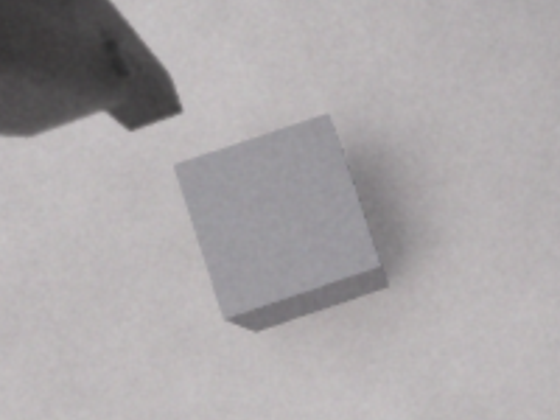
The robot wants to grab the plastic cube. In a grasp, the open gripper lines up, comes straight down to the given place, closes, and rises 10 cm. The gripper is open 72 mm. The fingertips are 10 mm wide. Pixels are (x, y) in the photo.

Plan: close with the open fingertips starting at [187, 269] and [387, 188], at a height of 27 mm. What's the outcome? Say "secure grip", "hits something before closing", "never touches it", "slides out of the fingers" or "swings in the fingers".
secure grip
